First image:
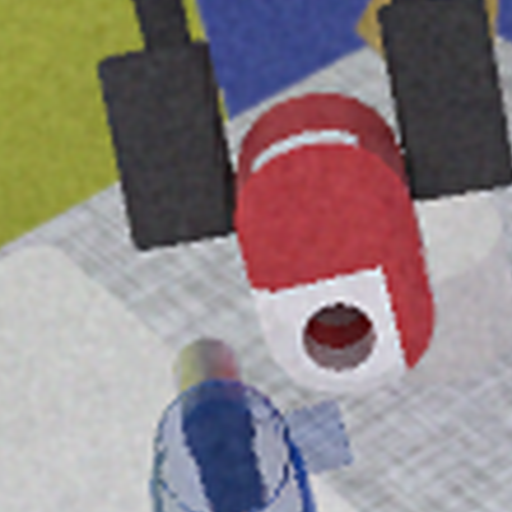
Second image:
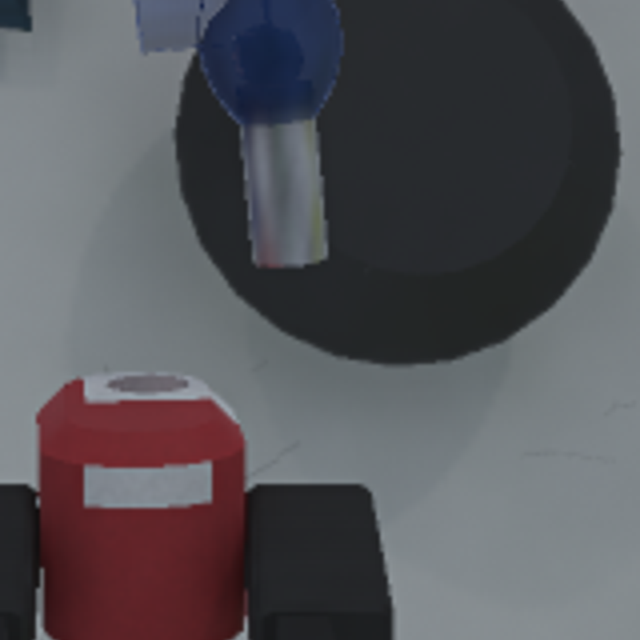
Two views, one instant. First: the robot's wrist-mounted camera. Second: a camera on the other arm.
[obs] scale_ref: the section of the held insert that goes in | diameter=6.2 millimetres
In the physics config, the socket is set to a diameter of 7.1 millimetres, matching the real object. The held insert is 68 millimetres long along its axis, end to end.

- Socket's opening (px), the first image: (339, 337)
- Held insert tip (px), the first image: (206, 367)
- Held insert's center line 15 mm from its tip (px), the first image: (219, 434)
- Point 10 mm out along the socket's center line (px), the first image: (342, 380)
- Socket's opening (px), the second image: (148, 383)
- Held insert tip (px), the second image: (290, 260)
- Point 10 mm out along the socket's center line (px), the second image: (147, 268)
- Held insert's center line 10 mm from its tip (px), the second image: (279, 140)
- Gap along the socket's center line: 11.3 mm
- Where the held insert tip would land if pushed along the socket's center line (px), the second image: (290, 393)
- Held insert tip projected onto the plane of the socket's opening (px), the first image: (209, 320)
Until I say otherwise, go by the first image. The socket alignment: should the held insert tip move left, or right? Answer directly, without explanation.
Right
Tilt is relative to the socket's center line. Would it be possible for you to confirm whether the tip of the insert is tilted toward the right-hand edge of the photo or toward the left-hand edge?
It is tilted toward the left-hand edge.
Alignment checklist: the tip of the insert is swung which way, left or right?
left
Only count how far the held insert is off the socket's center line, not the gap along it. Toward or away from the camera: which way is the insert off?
Toward the camera
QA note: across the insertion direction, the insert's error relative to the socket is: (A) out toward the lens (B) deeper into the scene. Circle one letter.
A
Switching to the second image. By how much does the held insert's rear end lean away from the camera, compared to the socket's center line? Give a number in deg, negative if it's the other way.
-0.4
